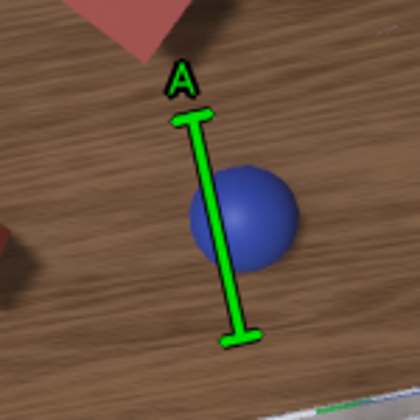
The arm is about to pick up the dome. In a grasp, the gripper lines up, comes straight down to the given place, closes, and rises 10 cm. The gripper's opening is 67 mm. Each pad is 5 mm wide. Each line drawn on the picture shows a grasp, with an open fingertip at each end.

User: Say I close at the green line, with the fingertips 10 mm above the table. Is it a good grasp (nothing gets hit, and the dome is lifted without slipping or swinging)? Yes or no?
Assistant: No
